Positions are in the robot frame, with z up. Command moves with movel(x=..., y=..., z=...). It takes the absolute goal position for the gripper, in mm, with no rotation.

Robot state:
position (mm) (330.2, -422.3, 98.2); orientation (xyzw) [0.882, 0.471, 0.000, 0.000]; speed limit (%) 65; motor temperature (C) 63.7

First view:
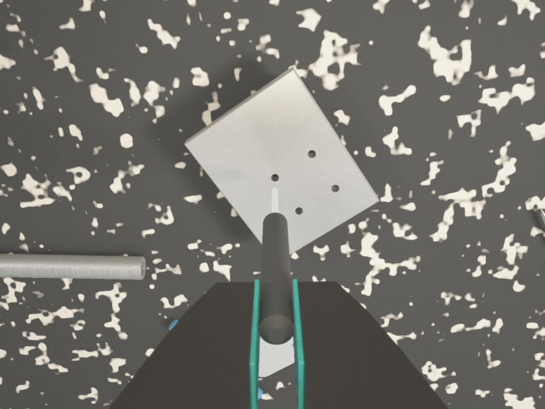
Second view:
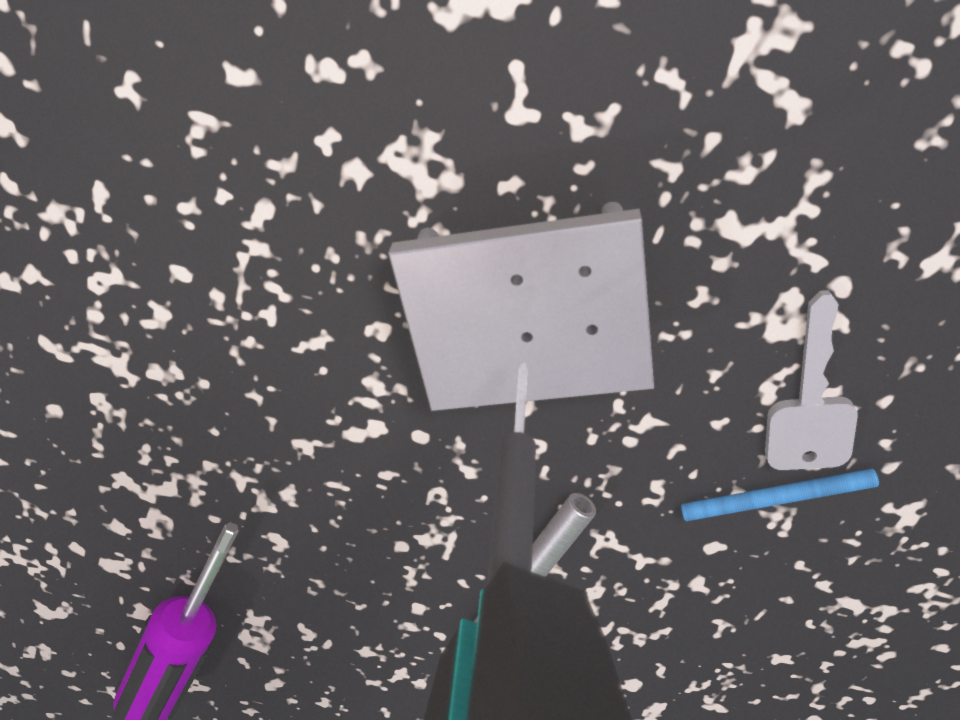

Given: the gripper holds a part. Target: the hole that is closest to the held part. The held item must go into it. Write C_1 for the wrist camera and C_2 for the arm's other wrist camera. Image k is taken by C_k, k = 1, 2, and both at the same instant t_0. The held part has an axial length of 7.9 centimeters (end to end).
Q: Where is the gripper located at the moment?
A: (330.2, -422.3, 98.2)
